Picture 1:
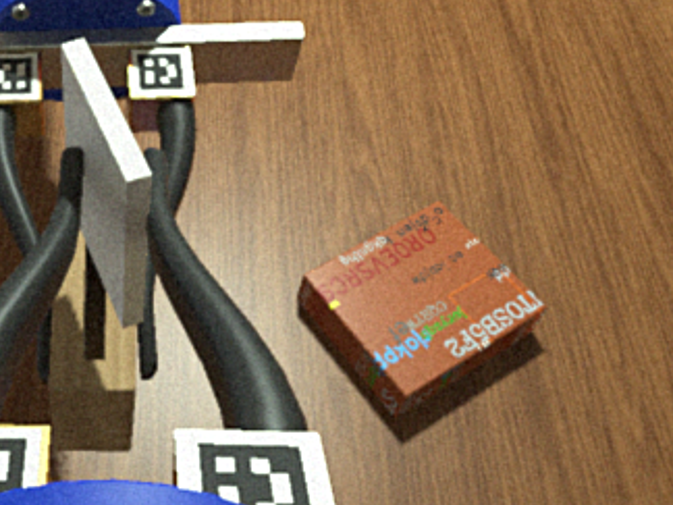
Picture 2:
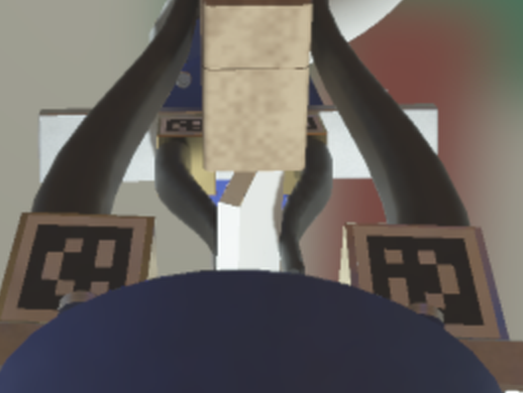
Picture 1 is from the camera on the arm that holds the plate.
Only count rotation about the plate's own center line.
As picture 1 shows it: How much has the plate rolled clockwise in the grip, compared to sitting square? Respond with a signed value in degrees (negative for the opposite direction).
-22
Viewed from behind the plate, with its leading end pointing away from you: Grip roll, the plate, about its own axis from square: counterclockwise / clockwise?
Counterclockwise
